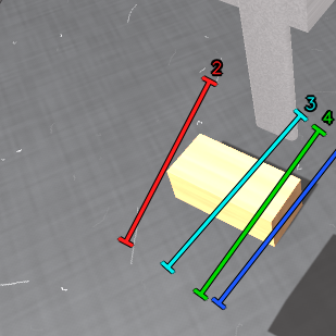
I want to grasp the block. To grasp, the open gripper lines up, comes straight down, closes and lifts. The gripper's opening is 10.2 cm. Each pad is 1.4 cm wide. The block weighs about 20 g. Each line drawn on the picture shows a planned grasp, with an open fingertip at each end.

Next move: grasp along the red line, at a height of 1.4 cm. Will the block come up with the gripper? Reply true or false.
false
